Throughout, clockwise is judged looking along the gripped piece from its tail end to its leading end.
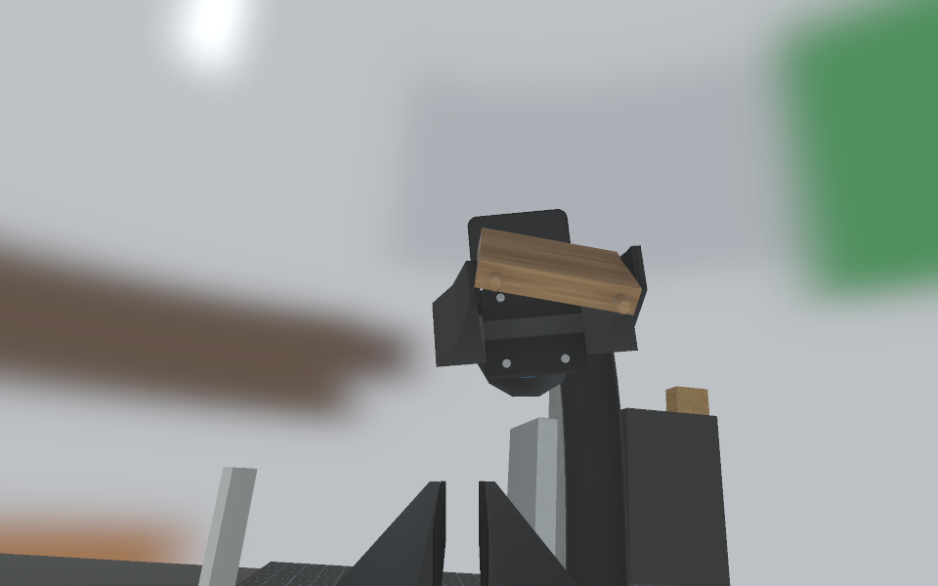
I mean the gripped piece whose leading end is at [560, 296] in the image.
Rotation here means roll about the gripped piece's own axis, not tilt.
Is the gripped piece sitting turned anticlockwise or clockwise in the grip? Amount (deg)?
15.2° anticlockwise

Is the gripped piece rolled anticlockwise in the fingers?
Yes
